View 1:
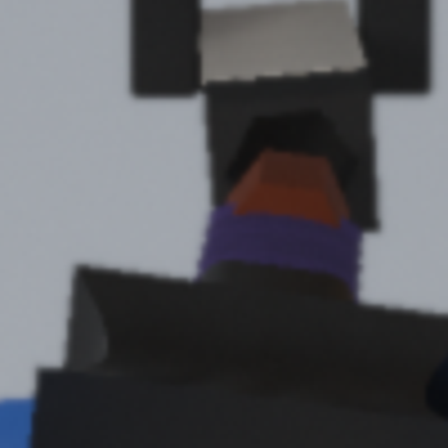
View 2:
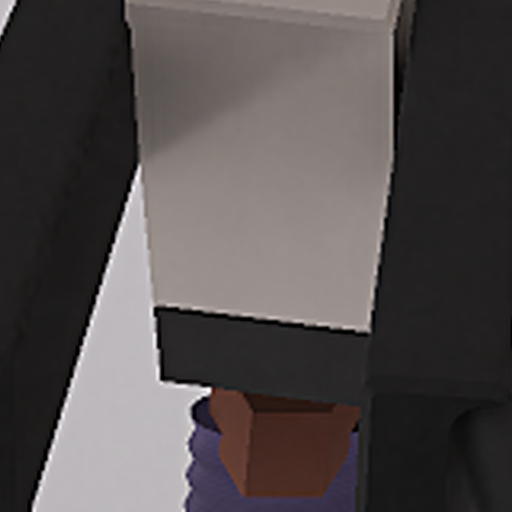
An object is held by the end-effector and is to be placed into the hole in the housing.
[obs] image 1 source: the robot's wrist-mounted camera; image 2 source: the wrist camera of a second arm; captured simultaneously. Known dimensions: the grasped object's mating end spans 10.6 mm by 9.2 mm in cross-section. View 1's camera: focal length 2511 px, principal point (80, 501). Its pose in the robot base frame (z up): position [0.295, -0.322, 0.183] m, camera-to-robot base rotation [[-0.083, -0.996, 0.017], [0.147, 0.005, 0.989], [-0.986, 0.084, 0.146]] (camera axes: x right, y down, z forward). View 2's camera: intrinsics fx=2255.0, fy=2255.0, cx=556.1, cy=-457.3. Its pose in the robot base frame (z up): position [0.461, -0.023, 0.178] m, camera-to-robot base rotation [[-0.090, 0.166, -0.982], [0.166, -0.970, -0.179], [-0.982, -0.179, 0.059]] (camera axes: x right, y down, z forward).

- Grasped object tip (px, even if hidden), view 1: (289, 203)
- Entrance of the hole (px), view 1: (292, 170)
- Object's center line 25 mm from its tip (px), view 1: (274, 305)
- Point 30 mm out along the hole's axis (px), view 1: (311, 286)
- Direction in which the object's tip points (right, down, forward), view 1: [0.12, -0.42, 0.90]
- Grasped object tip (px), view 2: (292, 354)
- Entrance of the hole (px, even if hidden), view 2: (297, 311)
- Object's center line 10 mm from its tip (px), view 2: (283, 439)
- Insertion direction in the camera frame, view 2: [0.04, -0.81, -0.58]
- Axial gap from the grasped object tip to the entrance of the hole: 6 mm
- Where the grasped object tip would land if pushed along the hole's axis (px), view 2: (290, 297)
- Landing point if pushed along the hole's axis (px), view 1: (285, 181)
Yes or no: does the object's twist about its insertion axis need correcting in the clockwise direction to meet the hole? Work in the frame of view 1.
No
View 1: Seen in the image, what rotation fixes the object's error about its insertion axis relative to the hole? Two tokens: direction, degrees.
anticlockwise 11
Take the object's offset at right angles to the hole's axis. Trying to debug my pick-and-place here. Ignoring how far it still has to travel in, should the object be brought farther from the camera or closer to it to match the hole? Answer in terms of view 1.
Closer
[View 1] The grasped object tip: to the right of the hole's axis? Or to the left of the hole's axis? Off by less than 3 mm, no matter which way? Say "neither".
neither
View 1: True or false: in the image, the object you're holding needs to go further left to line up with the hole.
False
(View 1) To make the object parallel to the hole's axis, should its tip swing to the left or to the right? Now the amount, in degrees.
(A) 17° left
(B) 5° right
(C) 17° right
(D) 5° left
D
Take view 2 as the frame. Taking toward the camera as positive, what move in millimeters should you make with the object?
1 mm
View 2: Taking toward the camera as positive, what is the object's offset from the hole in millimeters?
-1 mm
